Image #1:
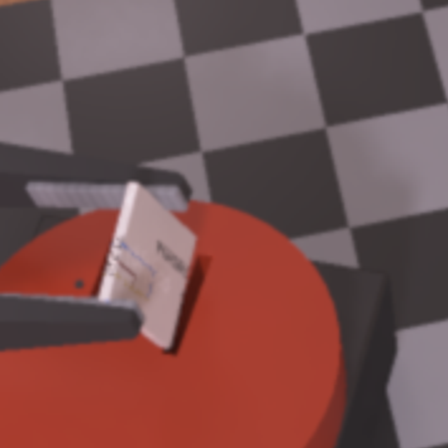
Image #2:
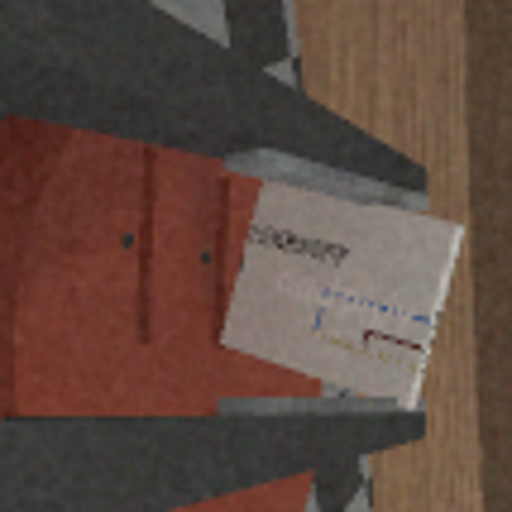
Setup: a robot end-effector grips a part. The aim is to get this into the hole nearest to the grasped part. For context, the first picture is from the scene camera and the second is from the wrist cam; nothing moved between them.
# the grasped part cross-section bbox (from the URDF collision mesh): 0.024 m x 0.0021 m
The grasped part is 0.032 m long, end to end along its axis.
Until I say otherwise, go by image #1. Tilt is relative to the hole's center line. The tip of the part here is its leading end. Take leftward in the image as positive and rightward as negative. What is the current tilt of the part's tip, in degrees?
-15.5°
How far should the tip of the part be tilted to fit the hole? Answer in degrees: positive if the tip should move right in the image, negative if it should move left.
-15.5°
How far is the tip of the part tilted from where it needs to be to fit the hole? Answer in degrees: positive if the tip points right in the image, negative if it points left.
+15.5°
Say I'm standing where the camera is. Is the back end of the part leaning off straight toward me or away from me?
Toward
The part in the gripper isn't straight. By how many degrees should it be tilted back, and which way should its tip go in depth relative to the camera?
10.3°, tip toward the camera
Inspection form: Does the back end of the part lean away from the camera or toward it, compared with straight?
The back end leans 10.3° toward the camera.
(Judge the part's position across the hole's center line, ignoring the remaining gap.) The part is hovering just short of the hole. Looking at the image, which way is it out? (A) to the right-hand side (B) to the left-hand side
B
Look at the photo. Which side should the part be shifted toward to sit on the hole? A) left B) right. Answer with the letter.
B
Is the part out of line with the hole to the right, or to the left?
left
